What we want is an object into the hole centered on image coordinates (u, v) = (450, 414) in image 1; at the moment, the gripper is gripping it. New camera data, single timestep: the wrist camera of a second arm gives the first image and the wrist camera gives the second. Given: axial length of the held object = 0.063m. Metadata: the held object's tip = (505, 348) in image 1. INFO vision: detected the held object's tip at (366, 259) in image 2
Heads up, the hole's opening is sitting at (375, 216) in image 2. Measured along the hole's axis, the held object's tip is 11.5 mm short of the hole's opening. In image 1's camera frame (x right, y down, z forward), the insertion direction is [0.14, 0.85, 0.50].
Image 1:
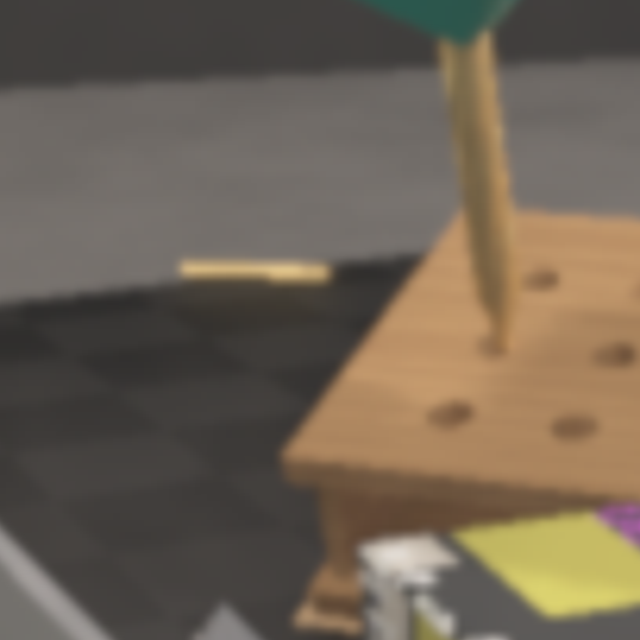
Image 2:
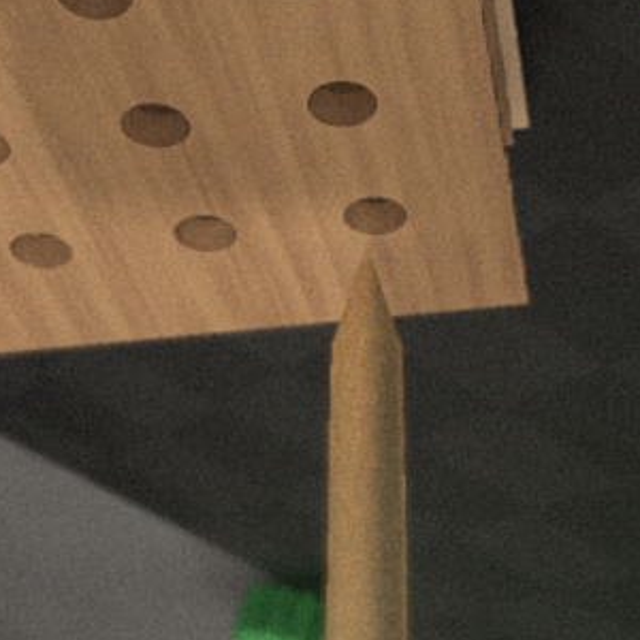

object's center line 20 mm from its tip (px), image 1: (486, 209)
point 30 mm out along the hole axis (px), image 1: (420, 212)
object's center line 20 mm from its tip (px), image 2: (366, 474)
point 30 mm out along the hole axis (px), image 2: (376, 507)
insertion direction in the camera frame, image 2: [0.00, -0.76, 0.65]
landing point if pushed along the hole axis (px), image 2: (366, 156)
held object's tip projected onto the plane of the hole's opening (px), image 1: (516, 424)
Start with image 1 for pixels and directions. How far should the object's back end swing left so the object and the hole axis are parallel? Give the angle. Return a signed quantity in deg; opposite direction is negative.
0
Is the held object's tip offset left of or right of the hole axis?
right
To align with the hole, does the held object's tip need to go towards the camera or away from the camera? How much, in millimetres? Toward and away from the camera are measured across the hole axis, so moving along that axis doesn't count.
5 mm away
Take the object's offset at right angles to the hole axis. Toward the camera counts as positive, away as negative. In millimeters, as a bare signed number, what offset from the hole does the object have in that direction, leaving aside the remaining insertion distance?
5
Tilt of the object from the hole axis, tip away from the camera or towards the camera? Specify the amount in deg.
0°
